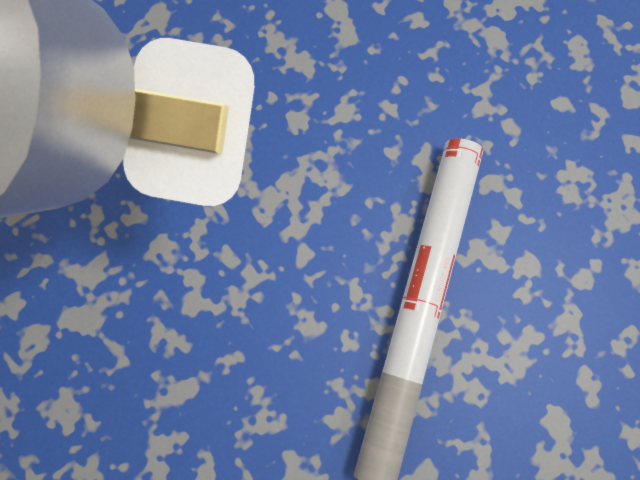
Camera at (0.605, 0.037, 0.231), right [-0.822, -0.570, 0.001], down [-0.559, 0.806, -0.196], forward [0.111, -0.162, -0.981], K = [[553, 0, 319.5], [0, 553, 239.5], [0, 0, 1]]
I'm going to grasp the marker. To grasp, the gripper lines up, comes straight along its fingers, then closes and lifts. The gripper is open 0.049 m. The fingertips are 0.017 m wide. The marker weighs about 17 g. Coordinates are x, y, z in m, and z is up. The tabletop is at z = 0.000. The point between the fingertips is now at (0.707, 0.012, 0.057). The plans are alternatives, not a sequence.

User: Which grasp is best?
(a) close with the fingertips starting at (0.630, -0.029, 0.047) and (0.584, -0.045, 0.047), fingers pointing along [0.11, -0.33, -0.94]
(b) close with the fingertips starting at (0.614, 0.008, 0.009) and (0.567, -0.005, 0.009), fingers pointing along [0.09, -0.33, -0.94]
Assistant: (b)
